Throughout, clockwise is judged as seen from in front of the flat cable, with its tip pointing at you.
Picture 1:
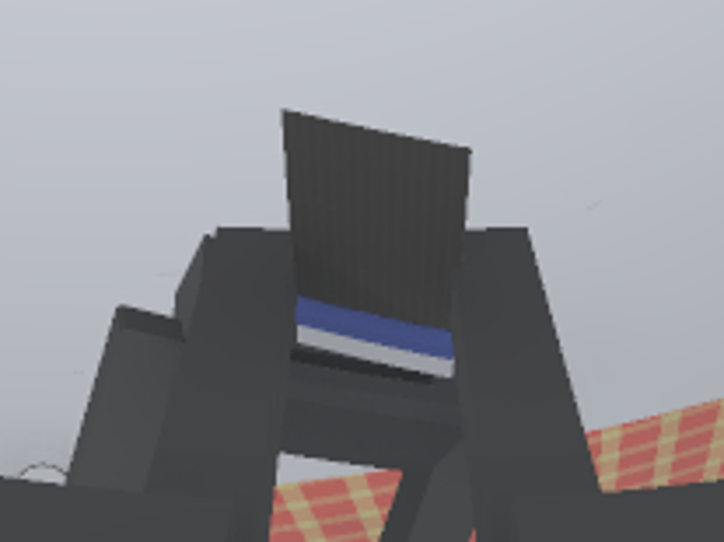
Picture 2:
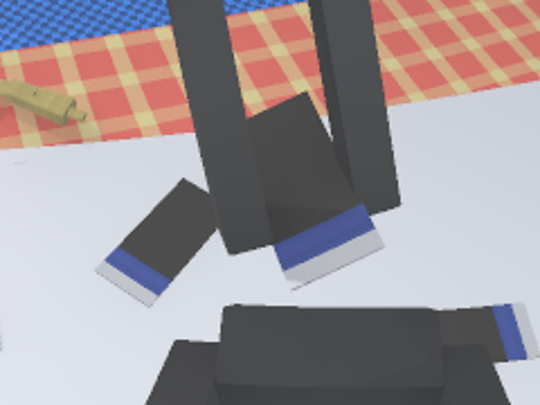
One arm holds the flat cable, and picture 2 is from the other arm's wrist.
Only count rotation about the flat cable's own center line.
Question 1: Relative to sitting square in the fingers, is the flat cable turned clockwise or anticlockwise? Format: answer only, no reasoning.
anticlockwise

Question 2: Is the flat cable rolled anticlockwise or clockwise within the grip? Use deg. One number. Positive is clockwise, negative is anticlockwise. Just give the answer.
-16
